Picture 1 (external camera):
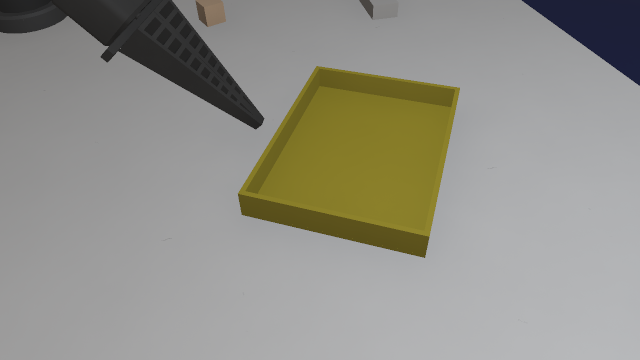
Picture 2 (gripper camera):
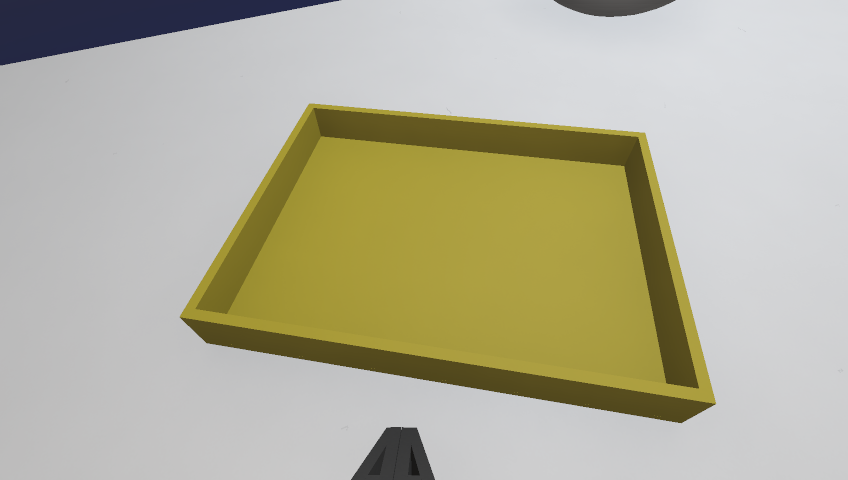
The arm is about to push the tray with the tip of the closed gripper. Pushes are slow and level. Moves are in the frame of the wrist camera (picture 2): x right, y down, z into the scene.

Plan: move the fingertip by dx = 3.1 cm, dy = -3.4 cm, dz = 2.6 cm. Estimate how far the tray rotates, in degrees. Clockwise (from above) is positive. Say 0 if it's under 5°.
-11

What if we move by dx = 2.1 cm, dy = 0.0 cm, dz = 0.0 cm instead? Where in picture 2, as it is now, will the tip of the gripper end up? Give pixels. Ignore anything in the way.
(465, 439)

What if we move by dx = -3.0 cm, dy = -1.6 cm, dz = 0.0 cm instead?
(308, 388)

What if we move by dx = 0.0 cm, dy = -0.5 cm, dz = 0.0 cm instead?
(401, 424)
